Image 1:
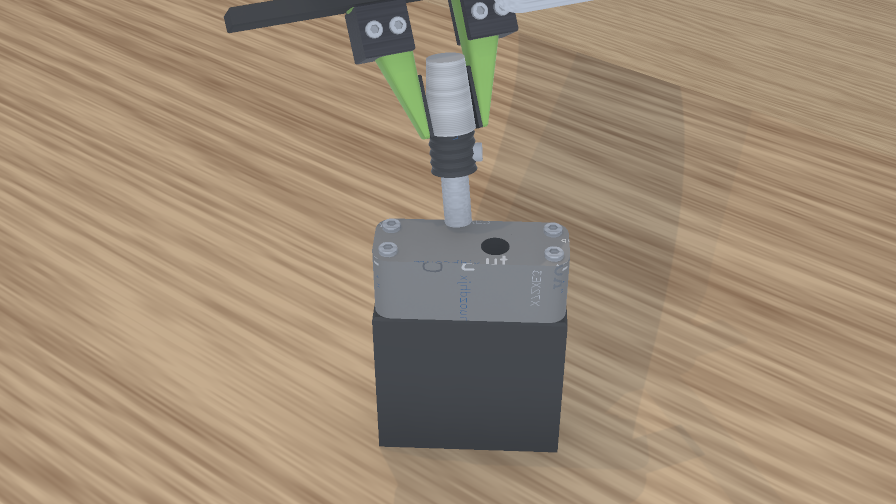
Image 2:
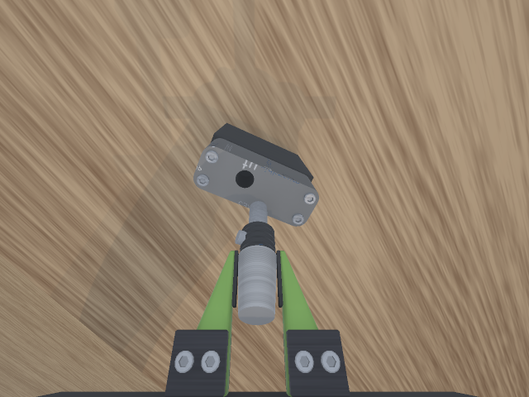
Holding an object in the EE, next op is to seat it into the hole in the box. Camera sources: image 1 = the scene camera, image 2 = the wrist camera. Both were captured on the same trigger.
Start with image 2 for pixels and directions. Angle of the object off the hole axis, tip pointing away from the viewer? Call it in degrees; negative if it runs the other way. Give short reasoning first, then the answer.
If it were straight, the object would be seen about 26° from end-on
It's seen about 39° from end-on
Its tail end leans 39 - 26 = 13° away from the viewer, so its tip points toward the viewer
Answer: -13
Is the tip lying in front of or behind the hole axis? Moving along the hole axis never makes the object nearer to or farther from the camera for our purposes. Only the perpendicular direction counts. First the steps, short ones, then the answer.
Image 2: tip at [258, 207], hole at [244, 179]
Image 1: tip at [458, 222], hole at [495, 246]
Let g be the gap along the axis, d the offset away from image 2's camera, and s the offset to the right in image 2
s ≈ 8.2 mm
In image 2 it looks 14.2 mm out along the axis: 0.33 g + 0.94 d - 0.09 s = 14.2
In image 1 it looks 8.0 mm out along the axis: 0.8 g + 0.57 d - 0.21 s = 8.0
Solving: g = 1.1 mm, d = 15.5 mm
Answer: Behind
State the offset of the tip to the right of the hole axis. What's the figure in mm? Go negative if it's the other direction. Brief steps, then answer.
Tip at [258, 207], hole at [244, 179]
Gap along the axis ≈ 1.2 mm
Pushed straight in, it lands at [258, 206]
Its miss has a component of 15.2 px to the right
Scale that way ≈ 1.85 px/mm
Offset = 15.2 / 1.85 = 8.2 mm
Answer: 8.2
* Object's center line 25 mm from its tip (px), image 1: [453, 154]
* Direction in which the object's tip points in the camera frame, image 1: [0.08, 0.91, 0.41]
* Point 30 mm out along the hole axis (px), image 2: [241, 202]
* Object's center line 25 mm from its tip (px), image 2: [257, 242]
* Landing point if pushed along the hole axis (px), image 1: [458, 225]
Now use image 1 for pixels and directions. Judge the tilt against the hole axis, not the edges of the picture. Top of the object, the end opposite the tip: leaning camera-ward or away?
Away
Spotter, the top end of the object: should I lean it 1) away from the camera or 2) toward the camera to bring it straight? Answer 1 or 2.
2
